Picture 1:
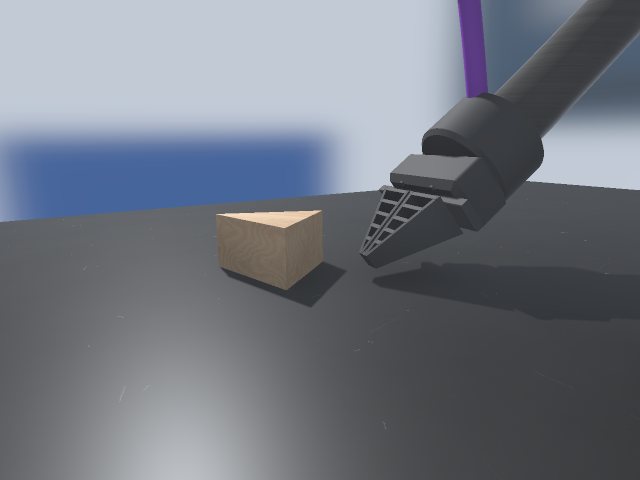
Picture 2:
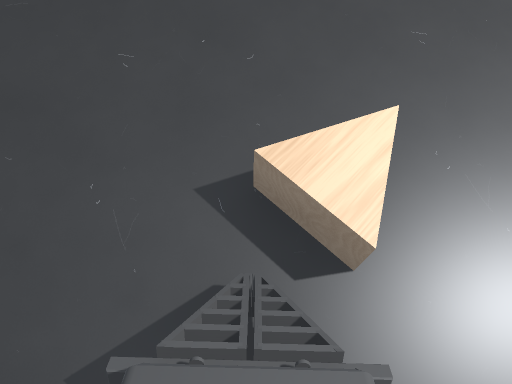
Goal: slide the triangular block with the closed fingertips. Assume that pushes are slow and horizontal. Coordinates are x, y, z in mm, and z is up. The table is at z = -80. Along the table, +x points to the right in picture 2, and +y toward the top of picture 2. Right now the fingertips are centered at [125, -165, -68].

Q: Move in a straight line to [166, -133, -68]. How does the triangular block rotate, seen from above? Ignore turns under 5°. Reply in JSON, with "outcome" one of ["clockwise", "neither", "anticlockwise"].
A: {"outcome": "anticlockwise"}
